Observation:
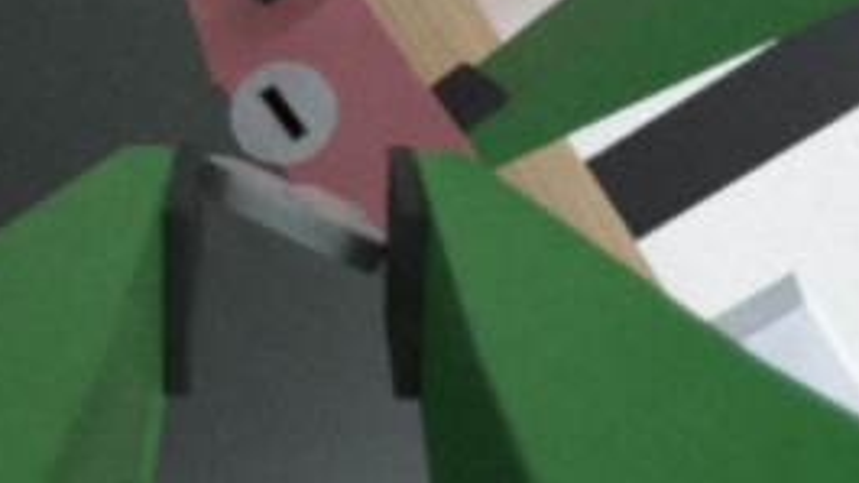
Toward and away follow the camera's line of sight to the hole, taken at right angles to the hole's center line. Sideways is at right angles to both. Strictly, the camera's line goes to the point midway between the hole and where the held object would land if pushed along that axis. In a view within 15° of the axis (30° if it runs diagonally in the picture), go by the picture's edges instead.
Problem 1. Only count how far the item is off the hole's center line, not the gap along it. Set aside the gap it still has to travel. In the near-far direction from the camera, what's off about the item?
It's too far from the camera.
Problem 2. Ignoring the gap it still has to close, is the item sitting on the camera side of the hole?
No
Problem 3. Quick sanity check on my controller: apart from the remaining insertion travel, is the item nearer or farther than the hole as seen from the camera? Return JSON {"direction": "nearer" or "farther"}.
{"direction": "farther"}
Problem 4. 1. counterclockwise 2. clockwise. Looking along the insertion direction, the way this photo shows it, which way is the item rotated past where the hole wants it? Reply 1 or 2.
1
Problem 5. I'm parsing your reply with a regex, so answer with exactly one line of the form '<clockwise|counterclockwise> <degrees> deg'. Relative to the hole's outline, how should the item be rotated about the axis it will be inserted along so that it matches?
clockwise 30 deg
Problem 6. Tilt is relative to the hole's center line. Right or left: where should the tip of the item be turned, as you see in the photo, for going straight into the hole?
left
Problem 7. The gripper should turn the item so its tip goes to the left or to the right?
So the tip goes to the left.
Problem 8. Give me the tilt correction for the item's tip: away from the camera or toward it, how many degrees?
Toward the camera, 24°
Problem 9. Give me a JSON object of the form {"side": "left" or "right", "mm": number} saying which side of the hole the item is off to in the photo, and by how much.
{"side": "right", "mm": 1}
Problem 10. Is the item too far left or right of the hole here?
right
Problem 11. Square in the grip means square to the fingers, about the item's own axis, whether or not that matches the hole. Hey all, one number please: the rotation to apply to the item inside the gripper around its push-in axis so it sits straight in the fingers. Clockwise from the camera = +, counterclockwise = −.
-25°
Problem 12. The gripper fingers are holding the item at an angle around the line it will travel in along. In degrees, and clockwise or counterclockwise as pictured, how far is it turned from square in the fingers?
25 degrees, clockwise
